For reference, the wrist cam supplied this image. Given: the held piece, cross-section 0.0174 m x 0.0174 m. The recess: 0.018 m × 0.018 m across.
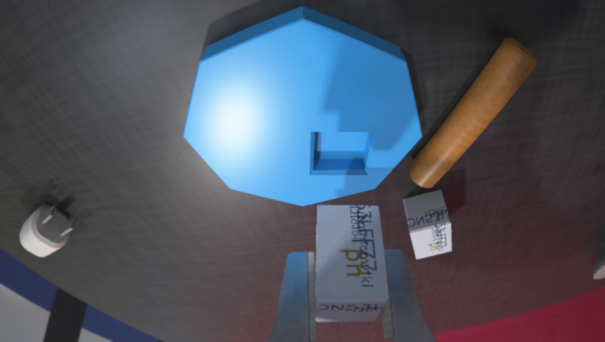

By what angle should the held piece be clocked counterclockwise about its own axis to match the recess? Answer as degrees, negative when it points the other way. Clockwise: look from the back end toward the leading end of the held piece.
-0.9

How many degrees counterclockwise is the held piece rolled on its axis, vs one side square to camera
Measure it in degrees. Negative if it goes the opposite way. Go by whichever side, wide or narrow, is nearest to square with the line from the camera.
-6.7

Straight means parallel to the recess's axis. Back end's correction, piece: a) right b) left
a

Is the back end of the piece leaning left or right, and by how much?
Left, 1.7°

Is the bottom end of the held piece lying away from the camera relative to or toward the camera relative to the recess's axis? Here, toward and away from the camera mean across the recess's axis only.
Away

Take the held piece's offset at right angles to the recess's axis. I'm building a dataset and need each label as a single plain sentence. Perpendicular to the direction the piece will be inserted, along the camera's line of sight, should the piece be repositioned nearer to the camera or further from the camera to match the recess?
It should be repositioned nearer to the camera.

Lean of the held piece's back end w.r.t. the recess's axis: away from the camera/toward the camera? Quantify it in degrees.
Toward, 2.5 deg

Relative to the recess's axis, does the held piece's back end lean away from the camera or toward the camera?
Toward
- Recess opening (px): (341, 154)
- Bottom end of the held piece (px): (345, 220)
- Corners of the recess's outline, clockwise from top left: (314, 134), (373, 135), (365, 172), (313, 172)
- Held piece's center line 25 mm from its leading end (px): (348, 298)
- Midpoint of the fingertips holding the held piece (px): (345, 253)
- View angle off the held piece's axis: 56.0 deg
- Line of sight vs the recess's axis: 47.3 deg
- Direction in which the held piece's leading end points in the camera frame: [0.04, -0.73, 0.68]
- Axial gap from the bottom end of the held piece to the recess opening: 20.3 mm
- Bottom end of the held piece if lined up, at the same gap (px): (347, 207)
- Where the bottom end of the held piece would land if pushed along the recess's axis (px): (340, 169)
